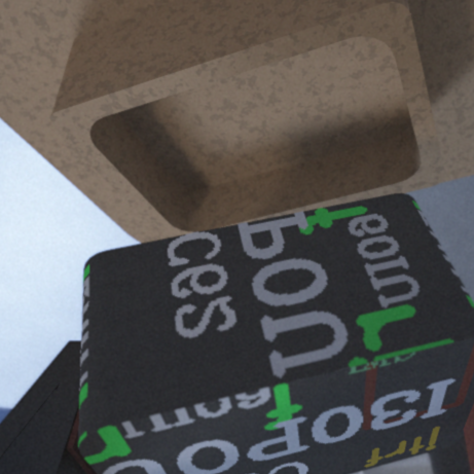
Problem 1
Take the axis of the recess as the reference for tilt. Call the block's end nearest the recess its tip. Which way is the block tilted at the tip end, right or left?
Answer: Left
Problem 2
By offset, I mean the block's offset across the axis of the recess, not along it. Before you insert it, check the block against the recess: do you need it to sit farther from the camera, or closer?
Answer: Closer
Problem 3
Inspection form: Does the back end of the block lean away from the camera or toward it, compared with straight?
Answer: The back end leans 11° toward the camera.
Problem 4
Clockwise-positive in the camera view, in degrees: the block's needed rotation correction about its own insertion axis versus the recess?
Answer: -19°
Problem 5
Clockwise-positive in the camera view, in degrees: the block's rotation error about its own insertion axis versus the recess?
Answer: 19°
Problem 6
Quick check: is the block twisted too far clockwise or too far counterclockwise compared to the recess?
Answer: clockwise
